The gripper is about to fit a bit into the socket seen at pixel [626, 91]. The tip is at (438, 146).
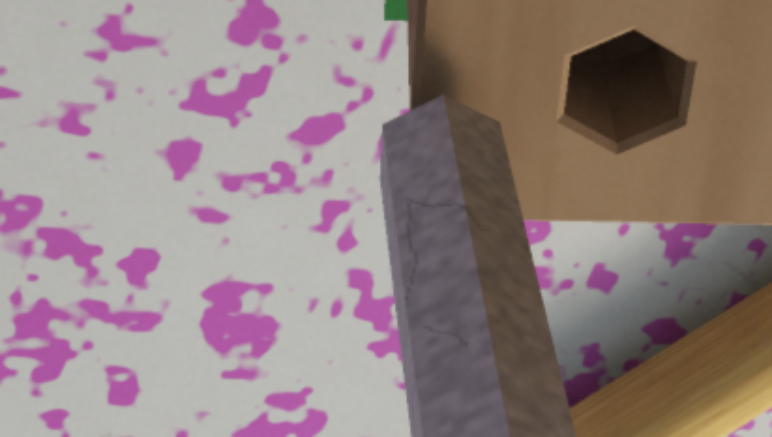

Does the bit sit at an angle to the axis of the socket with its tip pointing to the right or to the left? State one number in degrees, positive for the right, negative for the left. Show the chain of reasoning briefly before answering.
Tip at (438, 146)
20 mm back along its center line: (477, 359)
If it were straight, that would be at (449, 360)
The difference has a component of 27.2 px to the right
At about 19.03 px/mm, that's 27.2 / 19.03 = 1.4 mm
Its tail end leans asin(1.4 / 20) = 4° that way, so its tip points to the left
=> -4
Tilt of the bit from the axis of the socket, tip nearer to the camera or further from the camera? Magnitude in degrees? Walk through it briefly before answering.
If it were straight, the bit would be seen about 35° from end-on
It's seen about 35° from end-on
Its tail end leans 35 - 35 = 0°
=> 0 degrees
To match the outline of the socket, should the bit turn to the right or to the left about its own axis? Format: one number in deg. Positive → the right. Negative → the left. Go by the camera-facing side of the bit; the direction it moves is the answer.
0
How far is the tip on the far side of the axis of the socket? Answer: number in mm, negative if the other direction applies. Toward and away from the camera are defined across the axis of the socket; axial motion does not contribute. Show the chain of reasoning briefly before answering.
Tip at (438, 146), socket at (626, 91)
Gap along the axis ≈ 1.8 mm
Pushed straight in, it lands at (438, 130)
Its miss has a component of 11.6 px further from the camera
Scale that way ≈ 12.78 px/mm
Offset = 11.6 / 12.78 = 0.9 mm
=> 0.9
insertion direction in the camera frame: [-0.17, -0.53, 0.83]
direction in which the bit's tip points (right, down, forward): [-0.24, -0.53, 0.81]
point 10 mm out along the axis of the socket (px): (648, 181)
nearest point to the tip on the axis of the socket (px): (629, 106)
